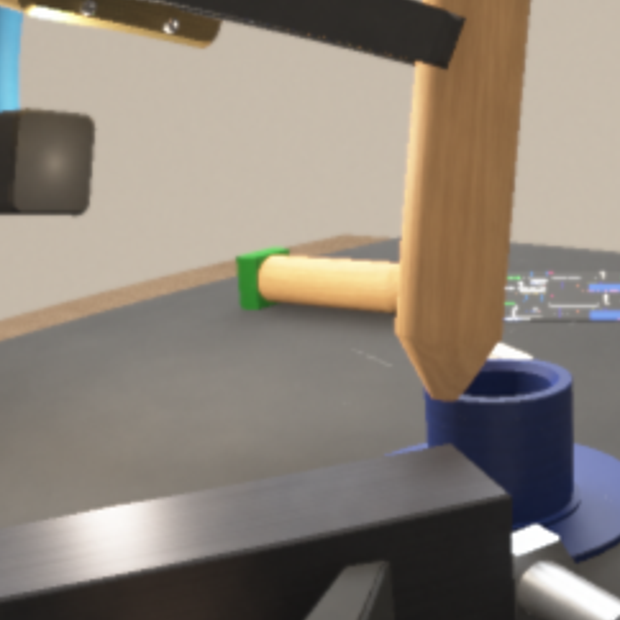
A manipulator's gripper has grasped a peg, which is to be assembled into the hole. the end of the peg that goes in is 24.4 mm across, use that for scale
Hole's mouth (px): (498,378)
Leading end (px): (444,397)
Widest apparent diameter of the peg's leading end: 27 px
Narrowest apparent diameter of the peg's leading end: 5 px
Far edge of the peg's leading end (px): (444,395)
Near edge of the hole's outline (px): (500,395)
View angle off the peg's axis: 79.4°
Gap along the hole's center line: 1.7 mm
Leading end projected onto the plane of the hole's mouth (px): (445,404)
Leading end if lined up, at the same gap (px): (498,371)
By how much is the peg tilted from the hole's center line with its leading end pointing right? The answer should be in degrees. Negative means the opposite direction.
-6.1
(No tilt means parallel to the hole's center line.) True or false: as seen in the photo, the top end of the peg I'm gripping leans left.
False
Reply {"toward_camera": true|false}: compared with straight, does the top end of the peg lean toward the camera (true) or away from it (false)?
{"toward_camera": false}
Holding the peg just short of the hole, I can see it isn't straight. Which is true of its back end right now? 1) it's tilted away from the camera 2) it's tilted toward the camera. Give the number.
1
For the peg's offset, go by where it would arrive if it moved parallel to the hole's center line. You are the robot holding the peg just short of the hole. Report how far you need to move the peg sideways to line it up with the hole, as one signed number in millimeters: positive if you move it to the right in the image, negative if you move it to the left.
+13.0 mm
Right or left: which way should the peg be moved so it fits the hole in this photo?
right
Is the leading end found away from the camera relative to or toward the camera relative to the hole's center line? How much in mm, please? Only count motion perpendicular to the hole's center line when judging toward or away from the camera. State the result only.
18.9 mm toward
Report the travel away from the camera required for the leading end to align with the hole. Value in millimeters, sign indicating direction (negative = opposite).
18.9
